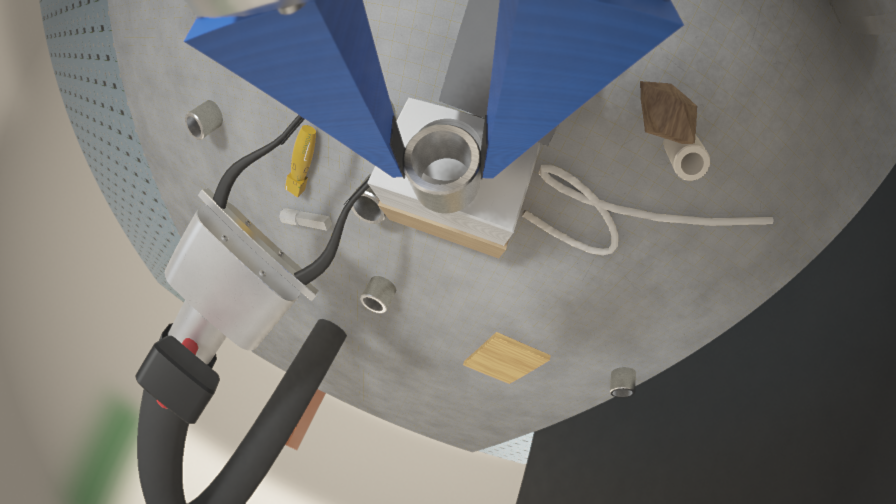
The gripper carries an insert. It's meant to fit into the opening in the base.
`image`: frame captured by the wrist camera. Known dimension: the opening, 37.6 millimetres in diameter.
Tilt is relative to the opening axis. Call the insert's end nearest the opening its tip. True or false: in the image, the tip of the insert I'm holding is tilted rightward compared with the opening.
True
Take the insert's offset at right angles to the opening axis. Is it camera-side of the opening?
Yes.
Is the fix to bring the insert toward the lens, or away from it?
Away from the lens, 23 mm.
